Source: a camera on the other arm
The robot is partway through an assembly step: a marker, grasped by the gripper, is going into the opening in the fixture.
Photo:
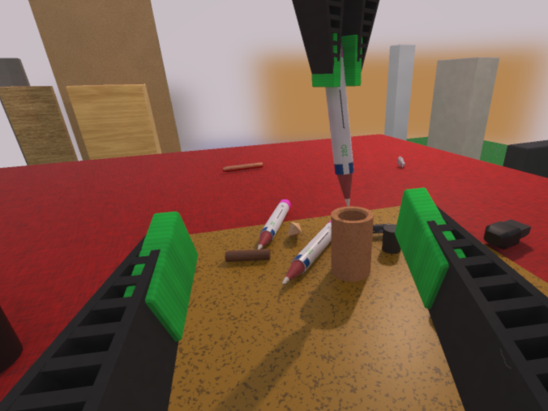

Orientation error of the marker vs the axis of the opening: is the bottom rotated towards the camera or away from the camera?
towards

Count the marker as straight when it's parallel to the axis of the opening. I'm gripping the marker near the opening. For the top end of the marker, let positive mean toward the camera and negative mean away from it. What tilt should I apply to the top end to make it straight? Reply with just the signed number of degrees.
6.3

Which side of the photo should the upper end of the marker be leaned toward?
The right.

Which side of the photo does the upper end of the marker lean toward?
The left.

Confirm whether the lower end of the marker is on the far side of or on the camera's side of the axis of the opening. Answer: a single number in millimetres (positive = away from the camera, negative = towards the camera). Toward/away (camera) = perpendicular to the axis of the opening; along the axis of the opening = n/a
0.2

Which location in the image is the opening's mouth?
(352, 214)

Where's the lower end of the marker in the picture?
(348, 206)

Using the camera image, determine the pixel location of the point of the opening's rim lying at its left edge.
(337, 213)

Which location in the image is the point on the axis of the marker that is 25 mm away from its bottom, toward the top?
(344, 174)

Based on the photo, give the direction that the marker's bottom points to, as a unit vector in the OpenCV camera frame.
[0.13, 0.94, 0.31]

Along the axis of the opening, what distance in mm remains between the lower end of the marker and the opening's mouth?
6.3 mm

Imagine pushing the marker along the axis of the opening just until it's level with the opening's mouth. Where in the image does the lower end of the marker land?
(348, 214)
